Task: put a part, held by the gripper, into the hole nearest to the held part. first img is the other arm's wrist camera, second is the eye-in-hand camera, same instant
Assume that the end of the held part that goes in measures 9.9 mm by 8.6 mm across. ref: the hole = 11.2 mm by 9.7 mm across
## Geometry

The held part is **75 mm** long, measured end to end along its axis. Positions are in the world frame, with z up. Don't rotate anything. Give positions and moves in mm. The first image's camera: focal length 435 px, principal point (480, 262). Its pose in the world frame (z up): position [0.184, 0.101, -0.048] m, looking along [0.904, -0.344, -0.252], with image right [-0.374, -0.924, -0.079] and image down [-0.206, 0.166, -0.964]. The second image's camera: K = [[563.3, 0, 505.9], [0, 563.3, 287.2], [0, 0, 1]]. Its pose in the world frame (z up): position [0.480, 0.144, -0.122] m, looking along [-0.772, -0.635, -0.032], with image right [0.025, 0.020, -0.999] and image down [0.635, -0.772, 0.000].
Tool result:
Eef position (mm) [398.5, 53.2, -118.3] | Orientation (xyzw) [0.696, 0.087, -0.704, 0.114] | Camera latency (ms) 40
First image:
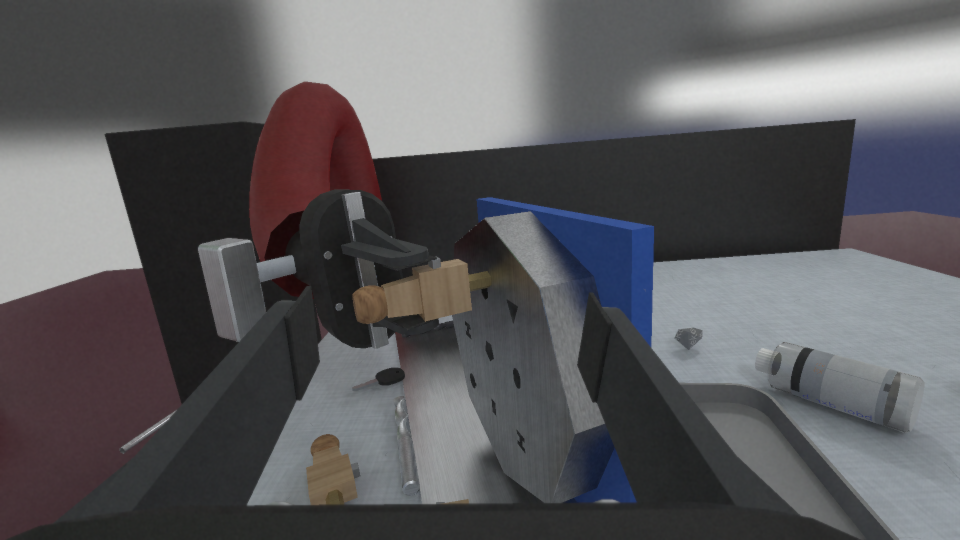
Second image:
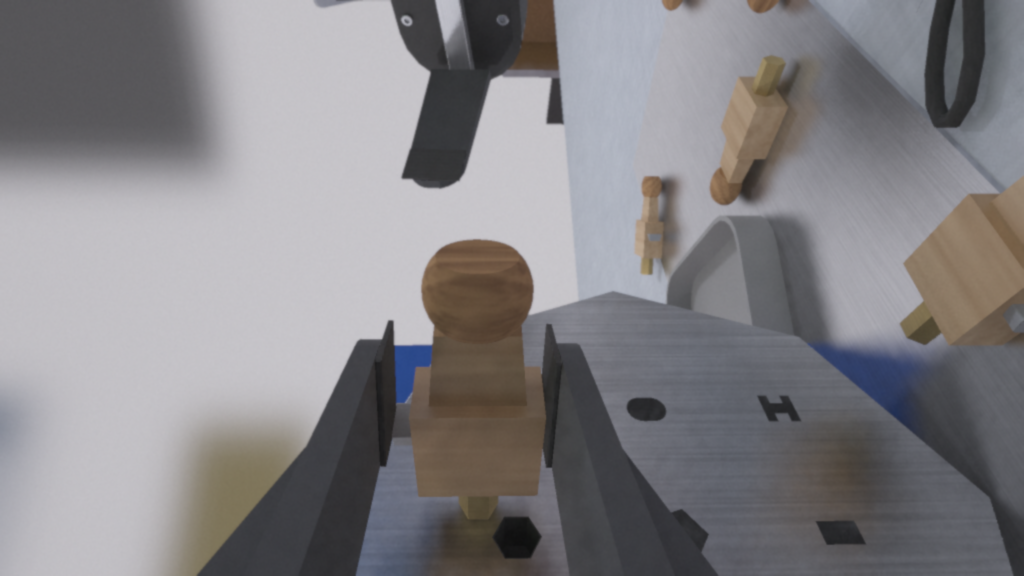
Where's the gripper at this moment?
[398.5, 53.2, -118.3]
